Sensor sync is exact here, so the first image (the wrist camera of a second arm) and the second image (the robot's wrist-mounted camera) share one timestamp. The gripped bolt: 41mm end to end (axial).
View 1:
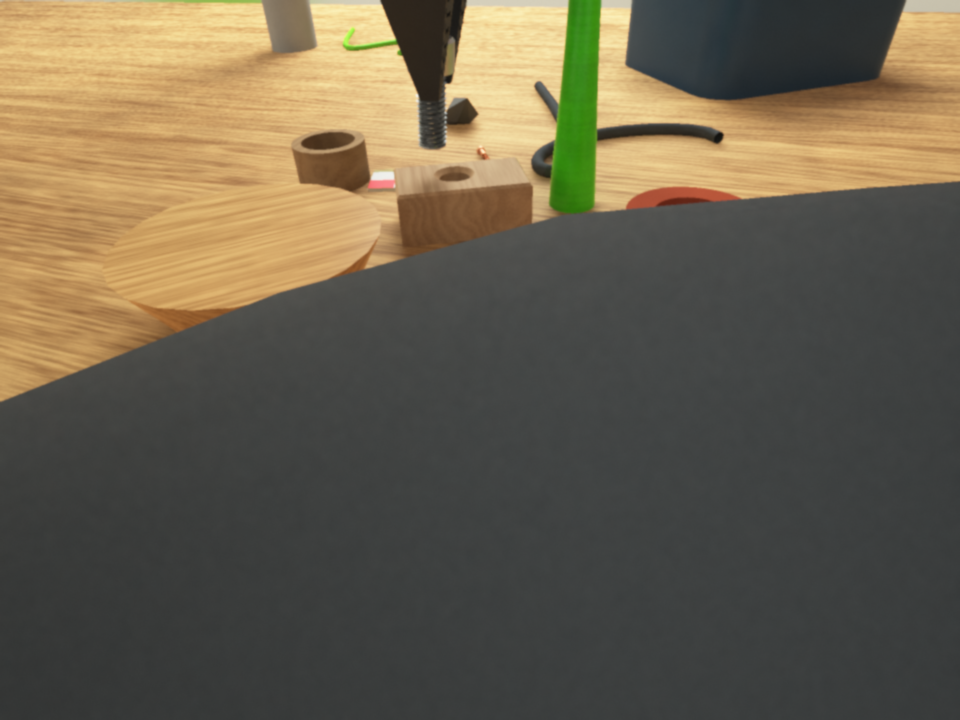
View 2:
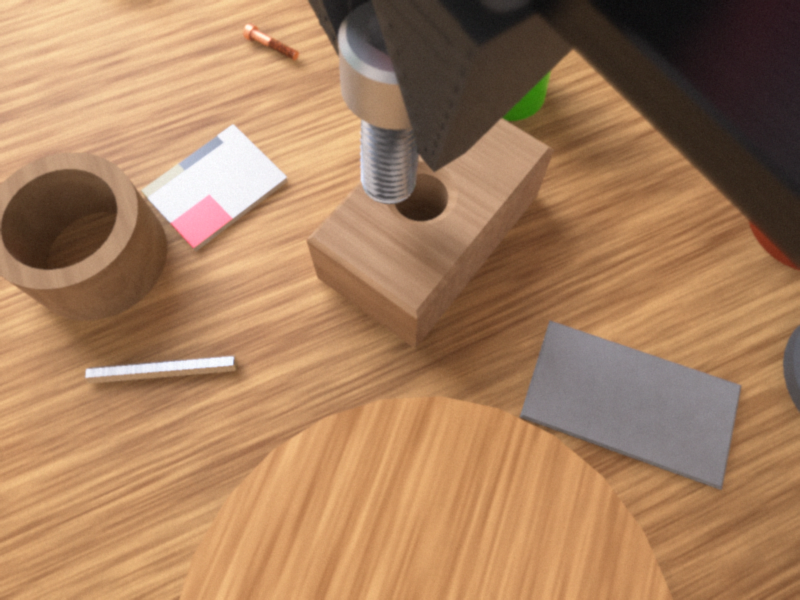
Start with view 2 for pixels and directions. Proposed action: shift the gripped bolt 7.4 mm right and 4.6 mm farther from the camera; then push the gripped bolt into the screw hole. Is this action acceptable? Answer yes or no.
No. Swing the gripped bolt's top 3° left and 2° closer to the camera, pivoting on its tip. Then make that move, and push it straight in.
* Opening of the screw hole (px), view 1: (454, 173)
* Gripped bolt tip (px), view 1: (432, 145)
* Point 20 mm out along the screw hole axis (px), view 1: (451, 125)
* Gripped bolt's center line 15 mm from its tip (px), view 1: (431, 108)
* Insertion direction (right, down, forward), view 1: [0.04, 0.78, 0.62]
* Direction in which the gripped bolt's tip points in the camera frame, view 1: [-0.03, 0.77, 0.63]
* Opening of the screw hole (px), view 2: (420, 192)
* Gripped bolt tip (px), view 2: (388, 182)
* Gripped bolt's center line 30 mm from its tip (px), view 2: (394, 81)
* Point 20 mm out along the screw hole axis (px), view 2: (423, 141)
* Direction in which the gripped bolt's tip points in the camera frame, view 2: [-0.05, 0.39, 0.92]
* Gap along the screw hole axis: 11.7 mm
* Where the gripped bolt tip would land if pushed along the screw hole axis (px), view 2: (389, 209)
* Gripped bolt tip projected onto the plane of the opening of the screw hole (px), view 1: (434, 172)

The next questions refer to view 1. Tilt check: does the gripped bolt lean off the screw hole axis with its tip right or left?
Left

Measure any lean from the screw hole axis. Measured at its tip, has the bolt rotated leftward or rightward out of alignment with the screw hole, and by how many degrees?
Leftward, 4°
